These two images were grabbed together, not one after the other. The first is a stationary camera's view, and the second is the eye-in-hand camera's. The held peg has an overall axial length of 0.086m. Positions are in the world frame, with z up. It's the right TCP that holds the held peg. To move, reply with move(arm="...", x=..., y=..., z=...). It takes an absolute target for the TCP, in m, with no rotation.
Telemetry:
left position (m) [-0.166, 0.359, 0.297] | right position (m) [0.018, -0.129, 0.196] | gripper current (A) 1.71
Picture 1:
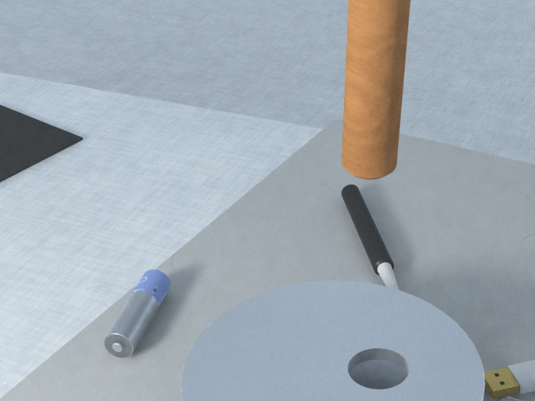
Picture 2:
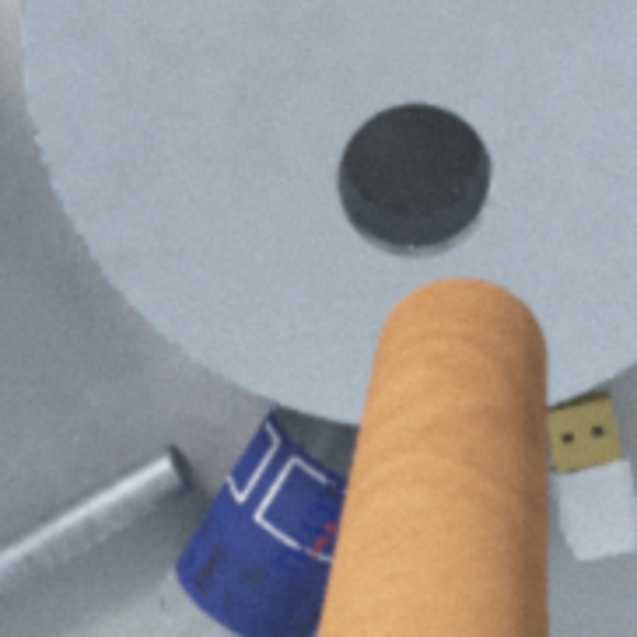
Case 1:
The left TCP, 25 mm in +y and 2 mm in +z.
move(arm="left", x=-0.166, y=0.384, z=0.299)
